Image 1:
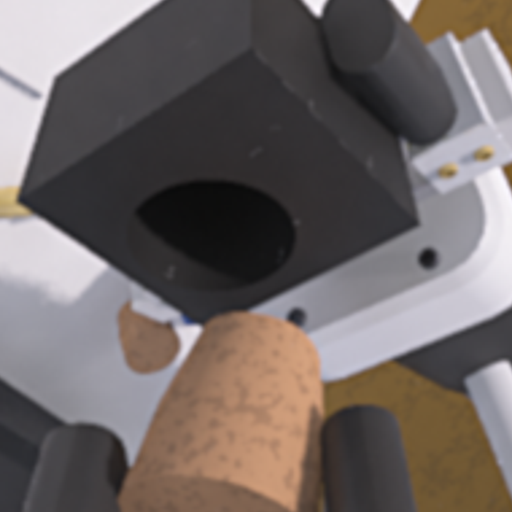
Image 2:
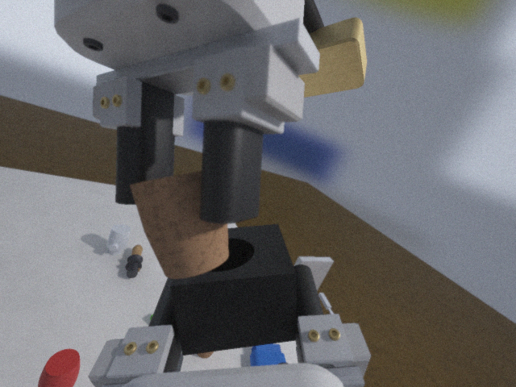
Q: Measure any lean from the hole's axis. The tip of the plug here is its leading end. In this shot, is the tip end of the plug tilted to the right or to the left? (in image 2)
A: It's tilted to the right.
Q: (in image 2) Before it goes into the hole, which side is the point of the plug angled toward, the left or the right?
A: It's angled toward the right.
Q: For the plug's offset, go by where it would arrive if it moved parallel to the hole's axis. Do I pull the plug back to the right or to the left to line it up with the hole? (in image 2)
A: right
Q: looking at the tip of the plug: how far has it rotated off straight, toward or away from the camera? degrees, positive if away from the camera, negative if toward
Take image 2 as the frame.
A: -12°
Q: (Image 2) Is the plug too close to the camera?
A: Yes.
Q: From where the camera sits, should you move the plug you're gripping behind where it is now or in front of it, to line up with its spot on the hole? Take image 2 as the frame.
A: Behind
